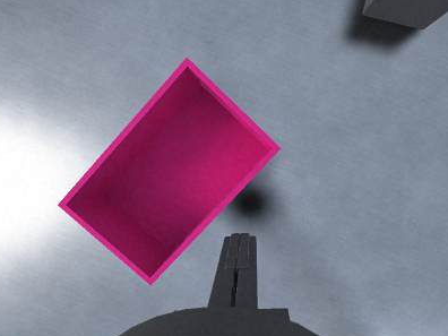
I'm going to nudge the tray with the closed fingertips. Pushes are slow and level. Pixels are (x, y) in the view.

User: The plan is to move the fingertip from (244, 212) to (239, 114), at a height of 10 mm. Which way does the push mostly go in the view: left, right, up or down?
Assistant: up

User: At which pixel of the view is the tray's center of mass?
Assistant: (181, 173)

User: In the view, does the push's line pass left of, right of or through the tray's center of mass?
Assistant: Right of it

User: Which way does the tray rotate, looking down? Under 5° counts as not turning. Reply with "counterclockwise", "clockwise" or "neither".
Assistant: counterclockwise
